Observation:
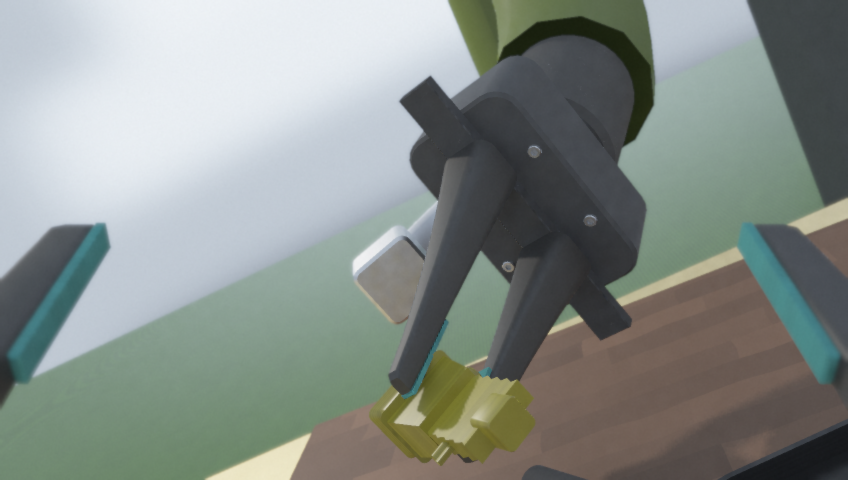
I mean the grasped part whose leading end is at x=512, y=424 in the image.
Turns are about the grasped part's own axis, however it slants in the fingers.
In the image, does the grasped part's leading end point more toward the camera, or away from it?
Toward
